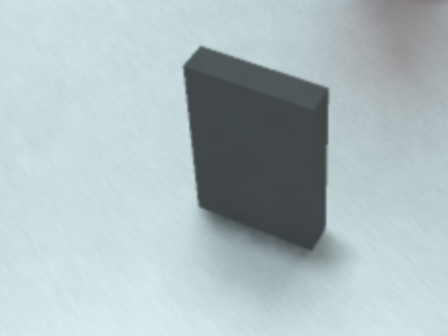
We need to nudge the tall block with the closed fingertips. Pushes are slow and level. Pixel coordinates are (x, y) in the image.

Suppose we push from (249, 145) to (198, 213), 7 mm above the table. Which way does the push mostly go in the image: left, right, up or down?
down

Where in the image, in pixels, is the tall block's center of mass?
(258, 152)

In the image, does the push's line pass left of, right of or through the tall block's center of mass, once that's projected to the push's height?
Left of it

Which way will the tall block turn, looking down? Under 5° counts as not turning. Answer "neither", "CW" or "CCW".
CCW
